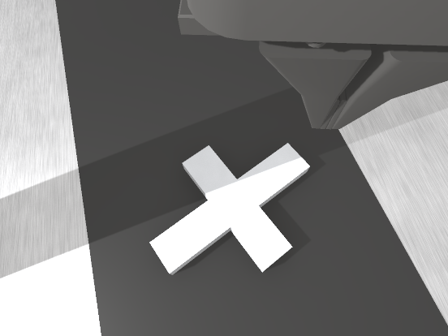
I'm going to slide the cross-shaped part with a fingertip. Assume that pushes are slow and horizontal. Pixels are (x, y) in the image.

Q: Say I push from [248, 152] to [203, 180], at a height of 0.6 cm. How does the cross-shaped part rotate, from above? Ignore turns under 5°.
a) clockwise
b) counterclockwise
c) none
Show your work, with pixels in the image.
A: In the image, it goes mostly left.
The center of mass is at [233, 204].
The push's line passes above the center of mass.
Pushing left, above the center of mass, turns it counterclockwise.
Answer: b
